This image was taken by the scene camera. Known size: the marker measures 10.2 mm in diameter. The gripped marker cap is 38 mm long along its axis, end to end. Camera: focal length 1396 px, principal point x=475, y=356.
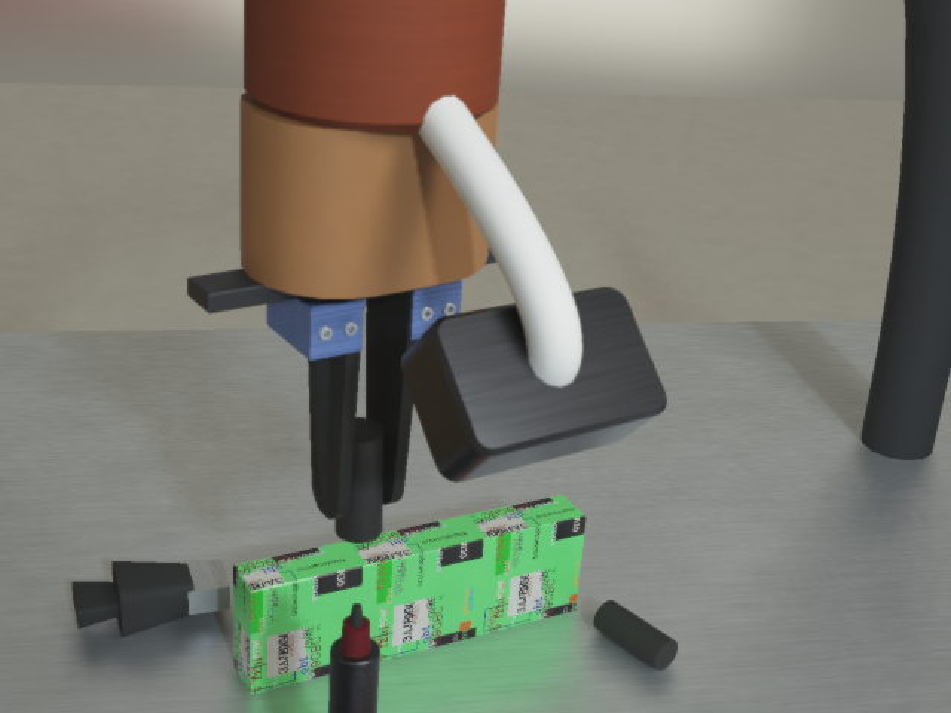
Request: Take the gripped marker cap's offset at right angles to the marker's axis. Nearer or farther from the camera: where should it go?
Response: nearer

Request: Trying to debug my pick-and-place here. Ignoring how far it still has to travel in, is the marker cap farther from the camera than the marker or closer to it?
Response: Farther

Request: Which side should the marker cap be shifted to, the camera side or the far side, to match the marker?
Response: The camera side, 3 mm.

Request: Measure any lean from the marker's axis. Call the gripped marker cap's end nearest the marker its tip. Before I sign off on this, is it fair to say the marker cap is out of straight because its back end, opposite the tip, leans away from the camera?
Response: No

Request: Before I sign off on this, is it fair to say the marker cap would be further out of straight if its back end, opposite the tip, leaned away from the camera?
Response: No
